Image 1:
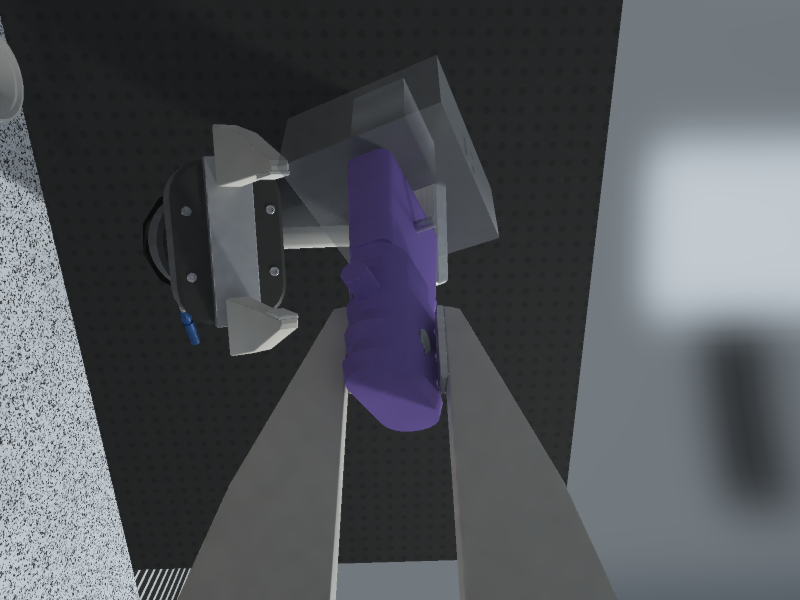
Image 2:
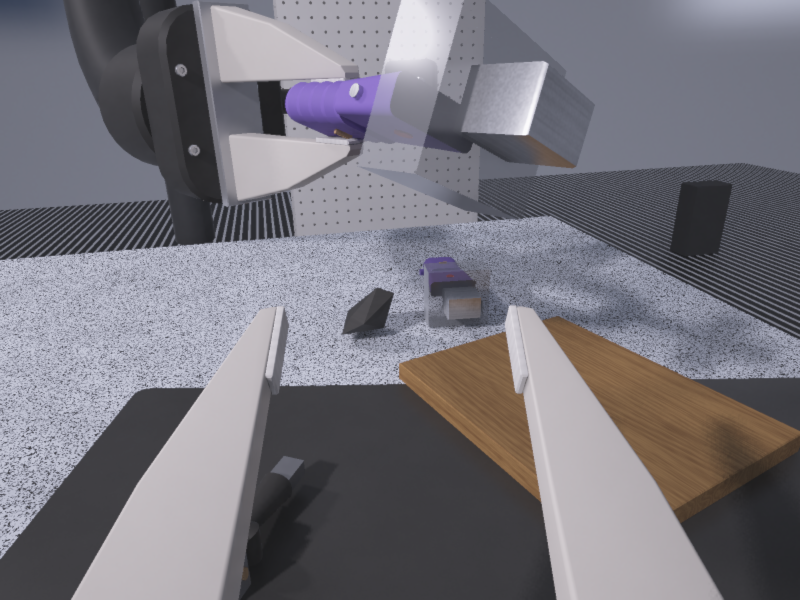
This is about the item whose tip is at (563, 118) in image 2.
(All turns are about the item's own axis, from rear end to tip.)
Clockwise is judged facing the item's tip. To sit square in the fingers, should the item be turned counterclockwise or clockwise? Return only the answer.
counterclockwise
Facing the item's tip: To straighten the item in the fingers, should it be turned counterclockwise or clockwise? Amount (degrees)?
24° counterclockwise
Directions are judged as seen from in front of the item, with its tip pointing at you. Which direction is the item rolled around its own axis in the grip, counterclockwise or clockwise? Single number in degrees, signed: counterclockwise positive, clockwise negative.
-24
